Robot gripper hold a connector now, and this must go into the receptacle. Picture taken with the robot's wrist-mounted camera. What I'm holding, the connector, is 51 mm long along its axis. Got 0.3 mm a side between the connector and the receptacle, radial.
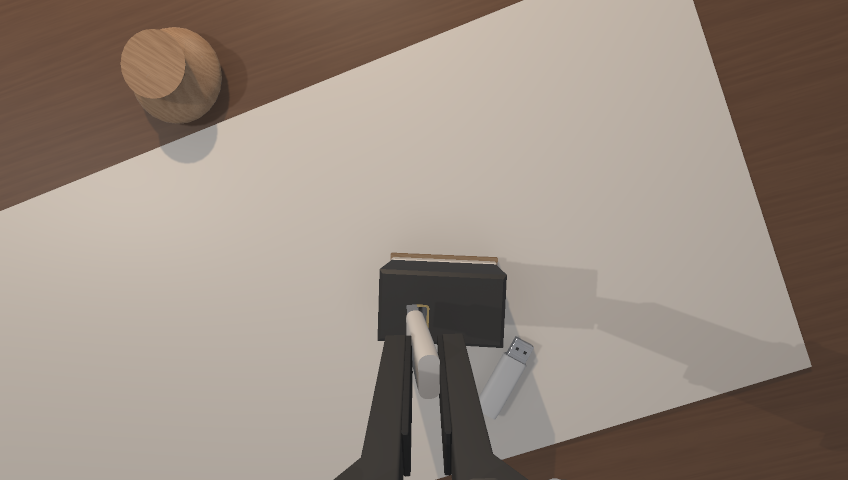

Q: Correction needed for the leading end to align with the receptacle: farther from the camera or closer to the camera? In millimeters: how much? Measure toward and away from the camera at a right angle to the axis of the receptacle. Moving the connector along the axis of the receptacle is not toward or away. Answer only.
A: farther, 2.8 mm
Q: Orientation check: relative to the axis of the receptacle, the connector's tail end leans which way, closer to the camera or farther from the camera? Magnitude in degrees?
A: farther, 2°
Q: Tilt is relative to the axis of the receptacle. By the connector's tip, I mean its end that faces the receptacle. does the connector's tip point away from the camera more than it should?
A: no
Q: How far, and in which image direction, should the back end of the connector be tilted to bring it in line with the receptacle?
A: 13° to the left
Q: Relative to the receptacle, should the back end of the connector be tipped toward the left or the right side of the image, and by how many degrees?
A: Toward the left side, 13 degrees
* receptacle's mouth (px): (421, 320)
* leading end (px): (411, 317)
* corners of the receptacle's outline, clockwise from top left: (416, 306), (427, 307), (426, 333), (415, 332)
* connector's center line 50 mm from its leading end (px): (428, 374)
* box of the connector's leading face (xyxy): [406, 304, 417, 330]
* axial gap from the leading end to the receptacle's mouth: 9.9 mm
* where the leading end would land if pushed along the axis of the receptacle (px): (413, 311)
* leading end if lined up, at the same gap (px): (419, 326)
